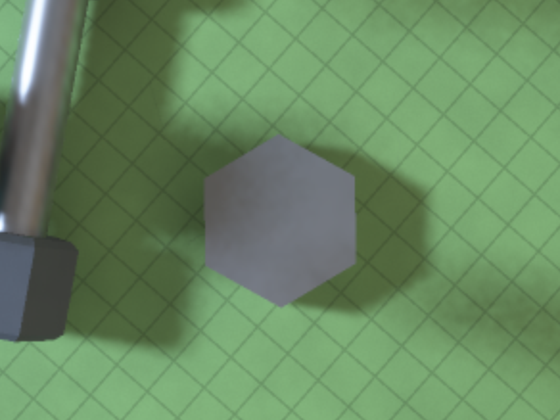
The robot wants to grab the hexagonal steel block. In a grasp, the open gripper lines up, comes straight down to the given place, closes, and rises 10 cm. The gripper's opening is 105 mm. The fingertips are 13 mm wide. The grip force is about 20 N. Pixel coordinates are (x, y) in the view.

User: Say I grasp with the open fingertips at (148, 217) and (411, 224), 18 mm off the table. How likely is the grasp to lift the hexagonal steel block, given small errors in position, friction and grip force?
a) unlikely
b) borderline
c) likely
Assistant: c
